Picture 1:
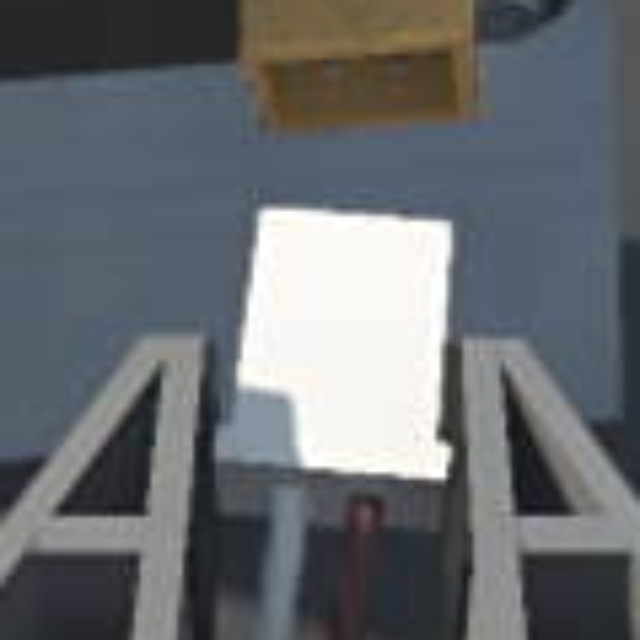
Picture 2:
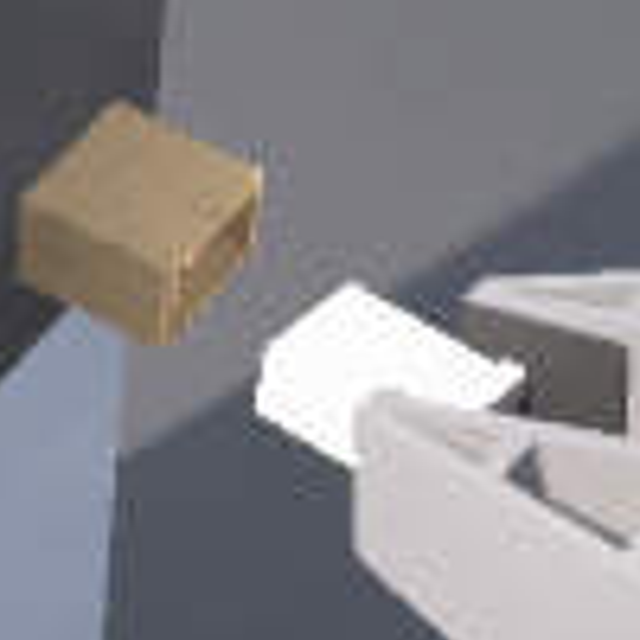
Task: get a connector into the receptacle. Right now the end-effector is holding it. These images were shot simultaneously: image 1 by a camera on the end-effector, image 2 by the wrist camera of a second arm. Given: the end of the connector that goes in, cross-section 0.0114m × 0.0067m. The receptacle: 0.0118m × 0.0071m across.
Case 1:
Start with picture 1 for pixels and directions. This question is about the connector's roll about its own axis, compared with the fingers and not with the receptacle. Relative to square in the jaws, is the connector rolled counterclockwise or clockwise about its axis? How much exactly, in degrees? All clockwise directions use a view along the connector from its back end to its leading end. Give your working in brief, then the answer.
Across its leading end, its midline runs from [264, 234] to [447, 249]
Square in the fingers, that would run from [264, 234] to [447, 249]
So it's rolled about 0°
So: 0°
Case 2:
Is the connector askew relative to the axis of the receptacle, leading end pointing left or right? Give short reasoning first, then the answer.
Leading end at [355, 242]
10 mm back along its center line: [340, 387]
If it were straight, that would be at [357, 389]
The difference has a component of 16.7 px left
At about 17.02 px/mm, that's 16.7 / 17.02 = 1.0 mm
Its back end leans asin(1.0 / 10) = 6° that way, so its leading end points right
So: Right
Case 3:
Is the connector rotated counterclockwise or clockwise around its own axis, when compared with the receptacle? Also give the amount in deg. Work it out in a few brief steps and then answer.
Across its leading end, its midline runs from [264, 234] to [447, 249]
Matched to the receptacle, that would run from [265, 241] to [447, 242]
So it's rolled about 8° clockwise
So: 8° clockwise
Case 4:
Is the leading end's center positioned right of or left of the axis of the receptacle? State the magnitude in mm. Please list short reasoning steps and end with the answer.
Leading end at [355, 242], receptacle at [363, 88]
Gap along the axis ≈ 9.3 mm
Pushed straight in, it lands at [354, 117]
Its miss has a component of 9.9 px left
Scale that way ≈ 15.55 px/mm
Offset = 9.9 / 15.55 = 0.6 mm
So: 0.6 mm left
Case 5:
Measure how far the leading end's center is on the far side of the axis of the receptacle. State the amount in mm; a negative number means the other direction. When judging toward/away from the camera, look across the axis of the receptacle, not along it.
3.3
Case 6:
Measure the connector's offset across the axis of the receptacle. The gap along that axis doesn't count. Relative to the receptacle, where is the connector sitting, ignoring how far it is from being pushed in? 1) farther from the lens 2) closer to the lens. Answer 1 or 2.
1
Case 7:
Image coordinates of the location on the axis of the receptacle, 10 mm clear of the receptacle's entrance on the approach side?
[365, 223]
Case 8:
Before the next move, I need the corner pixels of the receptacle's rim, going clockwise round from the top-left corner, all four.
[263, 63], [451, 48], [460, 112], [281, 126]
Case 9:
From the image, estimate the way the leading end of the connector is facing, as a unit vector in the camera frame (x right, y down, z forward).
[0.08, -0.79, 0.61]
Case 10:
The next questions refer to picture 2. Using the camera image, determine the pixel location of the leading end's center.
[301, 345]
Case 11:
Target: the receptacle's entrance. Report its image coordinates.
[214, 262]
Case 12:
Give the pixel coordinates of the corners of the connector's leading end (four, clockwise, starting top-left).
[266, 346], [348, 282], [335, 344], [254, 408]
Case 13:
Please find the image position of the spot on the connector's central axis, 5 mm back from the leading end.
[351, 374]
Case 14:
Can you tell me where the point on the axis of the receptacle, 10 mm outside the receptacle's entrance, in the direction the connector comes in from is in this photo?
[318, 315]
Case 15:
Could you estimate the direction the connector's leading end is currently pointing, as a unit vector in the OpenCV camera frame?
[-0.74, -0.48, 0.46]
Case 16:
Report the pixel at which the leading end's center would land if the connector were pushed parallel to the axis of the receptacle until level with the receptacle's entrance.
[204, 296]
